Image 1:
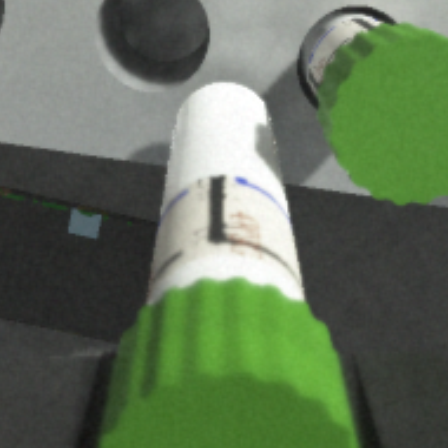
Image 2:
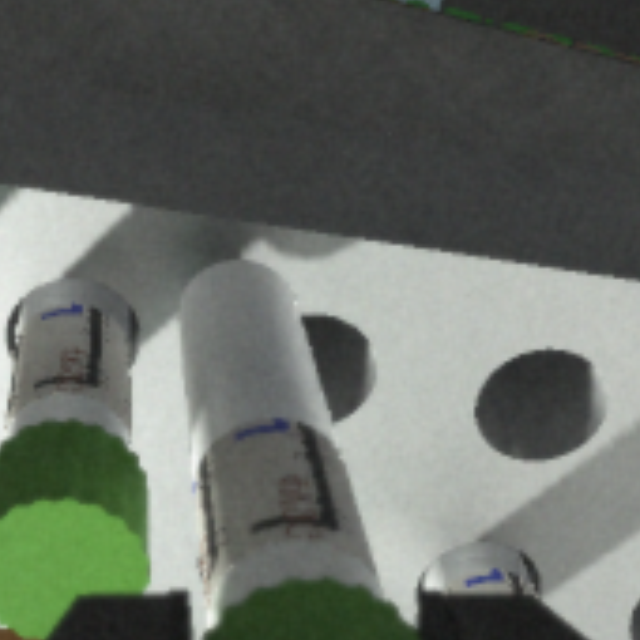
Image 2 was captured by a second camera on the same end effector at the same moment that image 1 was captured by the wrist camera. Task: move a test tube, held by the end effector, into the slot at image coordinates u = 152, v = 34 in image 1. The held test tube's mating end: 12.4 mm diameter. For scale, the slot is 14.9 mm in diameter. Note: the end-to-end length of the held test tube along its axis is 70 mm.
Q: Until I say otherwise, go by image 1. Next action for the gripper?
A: Swing the test tube's back end 5 deg toward the top of the picture, pivoting on its leading end. Move the test tube 9.2 mm to the left and 11.1 mm toward the top of the picture. Then guide it straight in.
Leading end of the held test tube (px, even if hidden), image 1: [223, 129]
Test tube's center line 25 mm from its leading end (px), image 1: [224, 200]
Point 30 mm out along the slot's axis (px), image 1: [132, 65]
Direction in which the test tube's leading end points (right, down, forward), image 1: [0.01, -0.44, 0.90]
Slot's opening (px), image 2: [310, 372]
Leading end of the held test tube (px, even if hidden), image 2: [236, 311]
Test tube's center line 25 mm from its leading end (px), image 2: [259, 429]
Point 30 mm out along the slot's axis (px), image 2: [348, 546]
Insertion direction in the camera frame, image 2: [0.01, -0.42, 0.91]
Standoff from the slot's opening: 6.3 mm
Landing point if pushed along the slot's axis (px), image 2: [232, 282]
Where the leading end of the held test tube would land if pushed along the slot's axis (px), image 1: [223, 120]
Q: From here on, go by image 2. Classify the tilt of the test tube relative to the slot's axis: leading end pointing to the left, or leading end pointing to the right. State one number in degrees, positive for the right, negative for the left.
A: -1
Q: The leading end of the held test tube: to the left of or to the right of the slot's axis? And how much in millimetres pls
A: 6.5 mm left
